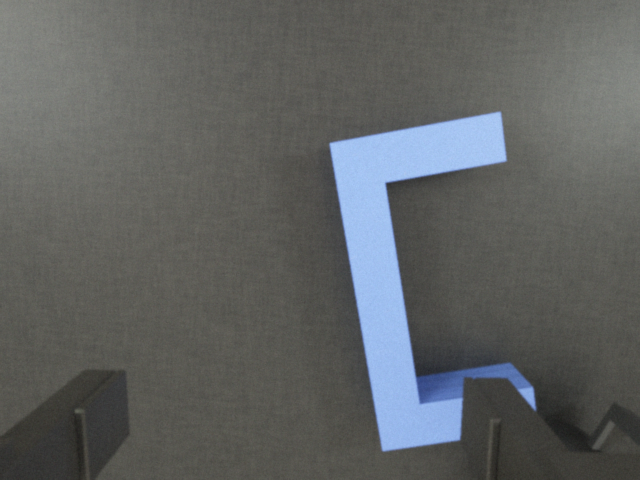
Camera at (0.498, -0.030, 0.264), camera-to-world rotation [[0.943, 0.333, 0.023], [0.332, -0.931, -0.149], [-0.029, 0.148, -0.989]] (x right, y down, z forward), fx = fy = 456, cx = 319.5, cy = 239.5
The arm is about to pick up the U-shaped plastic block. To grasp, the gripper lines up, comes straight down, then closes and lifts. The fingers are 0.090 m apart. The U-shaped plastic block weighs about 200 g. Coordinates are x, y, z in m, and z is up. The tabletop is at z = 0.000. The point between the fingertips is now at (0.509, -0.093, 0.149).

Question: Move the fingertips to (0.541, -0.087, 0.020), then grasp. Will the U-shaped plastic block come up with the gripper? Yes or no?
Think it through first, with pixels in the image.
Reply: Open fingertips: (291, 295) and (455, 297)
Their height above the table: 0.020 m
Way in: clear.
The fingers overlap it by 0.012 m from their tips.
Width at the pads: 0.026 m
Once gripped, the pads press on it head-on.
Weight: about 200 g
Center of mass: (408, 287), 0.017 m horizontally from the middle of where it's gripped
The pads can hold that.
Answer: Yes
